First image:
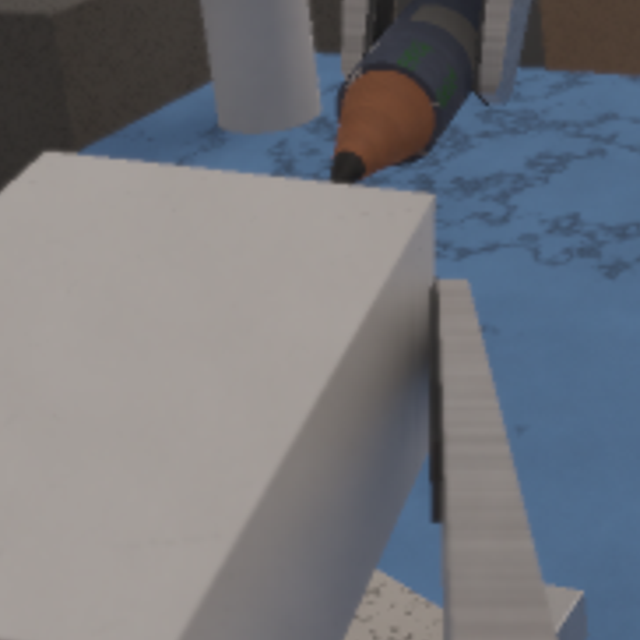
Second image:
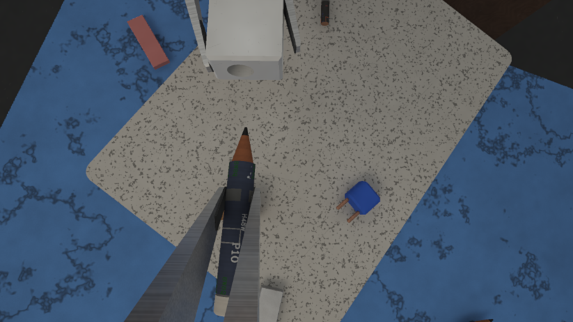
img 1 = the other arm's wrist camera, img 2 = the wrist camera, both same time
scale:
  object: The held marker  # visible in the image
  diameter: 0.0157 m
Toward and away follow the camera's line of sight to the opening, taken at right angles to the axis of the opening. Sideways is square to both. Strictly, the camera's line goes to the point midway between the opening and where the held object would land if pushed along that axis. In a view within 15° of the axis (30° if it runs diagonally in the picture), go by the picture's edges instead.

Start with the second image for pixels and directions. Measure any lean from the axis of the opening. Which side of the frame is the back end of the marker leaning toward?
Left
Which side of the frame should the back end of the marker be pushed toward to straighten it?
Right
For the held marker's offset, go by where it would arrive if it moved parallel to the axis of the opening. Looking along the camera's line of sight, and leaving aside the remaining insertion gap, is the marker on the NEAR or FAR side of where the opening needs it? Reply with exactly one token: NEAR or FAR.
FAR
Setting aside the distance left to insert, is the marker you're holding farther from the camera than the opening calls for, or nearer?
Farther
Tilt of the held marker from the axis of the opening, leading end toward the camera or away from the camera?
away
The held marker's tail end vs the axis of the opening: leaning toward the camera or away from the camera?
toward
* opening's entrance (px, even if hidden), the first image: [279, 294]
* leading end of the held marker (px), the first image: [334, 185]
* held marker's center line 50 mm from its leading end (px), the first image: [442, 42]
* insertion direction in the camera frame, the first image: [-0.25, 0.35, -0.90]
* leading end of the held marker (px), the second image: [245, 127]
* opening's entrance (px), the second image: [240, 70]
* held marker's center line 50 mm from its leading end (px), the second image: [238, 209]
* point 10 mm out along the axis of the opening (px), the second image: [239, 86]
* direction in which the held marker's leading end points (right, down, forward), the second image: [0.06, -0.97, 0.23]
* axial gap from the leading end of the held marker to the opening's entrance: 35.4 mm
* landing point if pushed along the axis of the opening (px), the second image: [248, 73]
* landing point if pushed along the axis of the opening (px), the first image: [242, 315]
